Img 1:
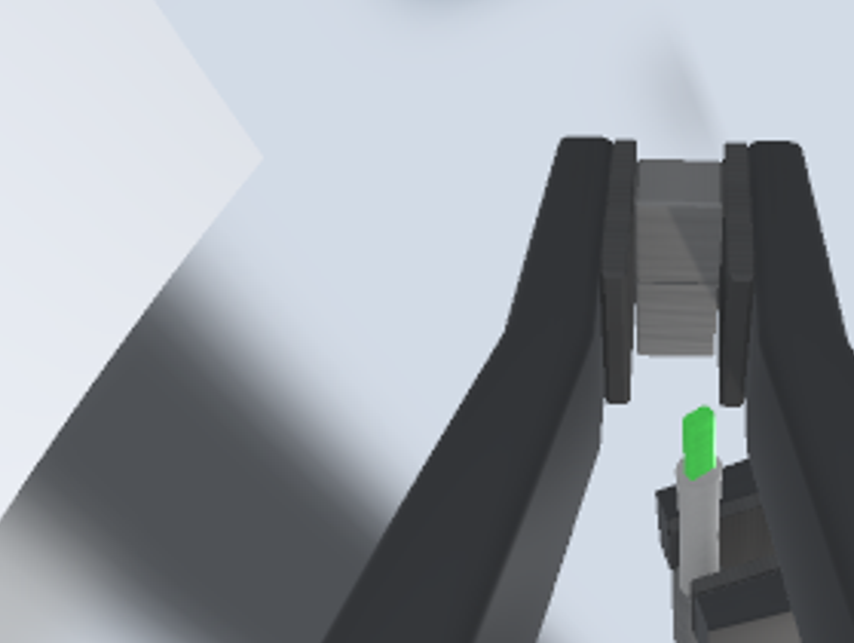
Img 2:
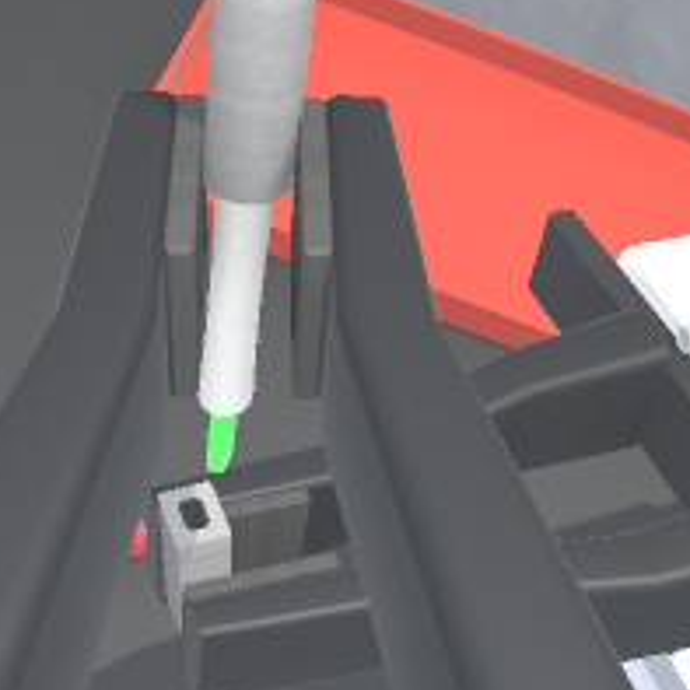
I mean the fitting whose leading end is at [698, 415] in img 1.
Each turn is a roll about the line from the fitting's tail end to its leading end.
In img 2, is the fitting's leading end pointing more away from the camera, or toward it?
away

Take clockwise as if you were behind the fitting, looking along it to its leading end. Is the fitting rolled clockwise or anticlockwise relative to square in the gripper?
clockwise

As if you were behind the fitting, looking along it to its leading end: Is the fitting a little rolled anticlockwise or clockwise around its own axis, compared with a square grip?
clockwise

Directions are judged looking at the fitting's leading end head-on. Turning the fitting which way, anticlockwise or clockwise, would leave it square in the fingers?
clockwise
